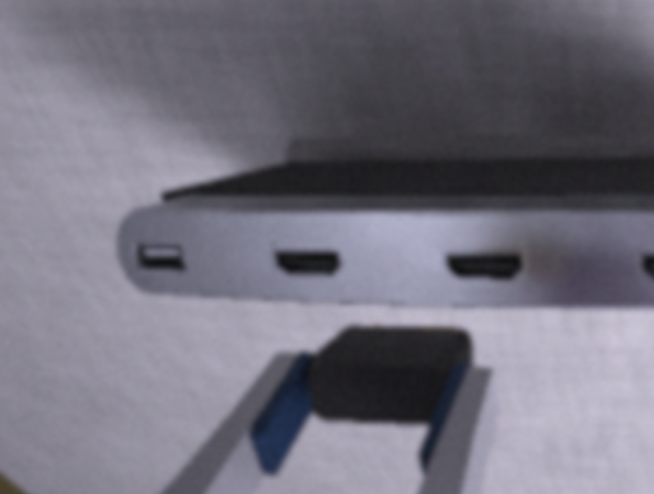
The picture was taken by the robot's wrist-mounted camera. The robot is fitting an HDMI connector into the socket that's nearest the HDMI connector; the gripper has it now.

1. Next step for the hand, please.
Tilt the HDMI connector's tail end 8° left and 3° down in the image, pivoting on its tip. Shift the HDMI connector 3.4 mm right and 5.7 mm up in the image. Then guide it straight in.
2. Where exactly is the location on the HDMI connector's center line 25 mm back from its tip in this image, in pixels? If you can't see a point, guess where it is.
(381, 386)
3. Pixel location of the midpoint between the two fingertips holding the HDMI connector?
(387, 376)
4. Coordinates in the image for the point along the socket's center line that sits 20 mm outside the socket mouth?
(450, 294)
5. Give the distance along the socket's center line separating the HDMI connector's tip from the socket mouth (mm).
26.8 mm
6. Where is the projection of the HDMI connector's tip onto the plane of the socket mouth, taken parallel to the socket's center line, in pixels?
(468, 296)
